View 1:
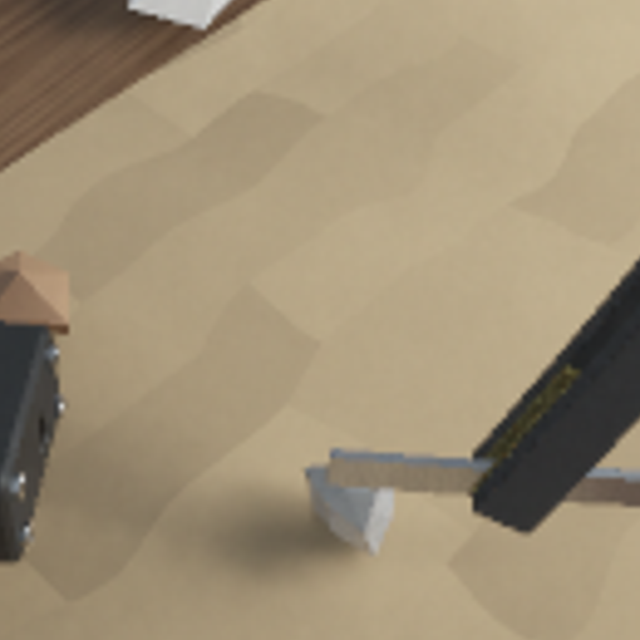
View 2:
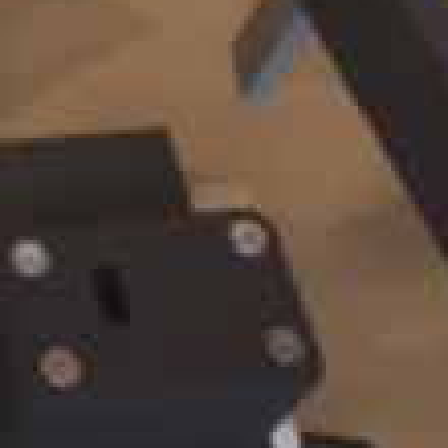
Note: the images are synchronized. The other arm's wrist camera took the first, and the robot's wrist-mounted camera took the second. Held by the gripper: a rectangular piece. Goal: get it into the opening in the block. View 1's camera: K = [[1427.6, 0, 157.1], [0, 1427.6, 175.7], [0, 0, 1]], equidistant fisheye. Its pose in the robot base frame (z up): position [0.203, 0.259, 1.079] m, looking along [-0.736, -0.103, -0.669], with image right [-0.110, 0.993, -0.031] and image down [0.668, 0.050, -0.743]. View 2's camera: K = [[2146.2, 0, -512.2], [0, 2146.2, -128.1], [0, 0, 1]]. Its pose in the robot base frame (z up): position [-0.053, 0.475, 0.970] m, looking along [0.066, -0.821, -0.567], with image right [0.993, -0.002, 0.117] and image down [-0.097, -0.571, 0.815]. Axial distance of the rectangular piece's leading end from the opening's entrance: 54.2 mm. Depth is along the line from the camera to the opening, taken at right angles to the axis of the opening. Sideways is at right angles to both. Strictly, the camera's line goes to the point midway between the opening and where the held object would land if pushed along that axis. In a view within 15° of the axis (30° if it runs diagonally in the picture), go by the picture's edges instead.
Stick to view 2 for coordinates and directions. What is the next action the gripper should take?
Twist the rectangular piece 9 degrees counterclockwise, as seen from its back end. Shift the rectangular piece 0.9 mm right and 1.6 mm to the near side. Then push it straight in.

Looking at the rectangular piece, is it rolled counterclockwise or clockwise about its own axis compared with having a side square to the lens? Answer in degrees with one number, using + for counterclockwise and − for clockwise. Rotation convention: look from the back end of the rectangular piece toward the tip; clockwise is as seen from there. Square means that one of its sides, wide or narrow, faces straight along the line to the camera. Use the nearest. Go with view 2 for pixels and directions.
35
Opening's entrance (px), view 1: (43, 429)
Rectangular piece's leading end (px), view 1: (328, 466)
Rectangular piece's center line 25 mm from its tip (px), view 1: (461, 477)
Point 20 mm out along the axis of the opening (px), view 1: (147, 441)
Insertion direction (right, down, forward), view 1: [-0.99, -0.08, 0.13]
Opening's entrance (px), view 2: (110, 292)
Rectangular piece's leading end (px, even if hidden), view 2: (245, 75)
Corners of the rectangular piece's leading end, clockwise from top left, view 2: (233, 50), (248, 51), (257, 100), (243, 99)
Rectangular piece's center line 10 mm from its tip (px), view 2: (276, 28)
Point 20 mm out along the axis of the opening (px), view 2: (155, 225)
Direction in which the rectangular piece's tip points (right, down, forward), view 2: [-0.04, 0.57, 0.82]
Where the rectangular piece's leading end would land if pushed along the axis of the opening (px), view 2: (109, 279)
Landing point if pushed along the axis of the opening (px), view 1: (43, 437)

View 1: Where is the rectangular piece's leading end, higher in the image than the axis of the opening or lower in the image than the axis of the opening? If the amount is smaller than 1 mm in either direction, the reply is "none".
Lower
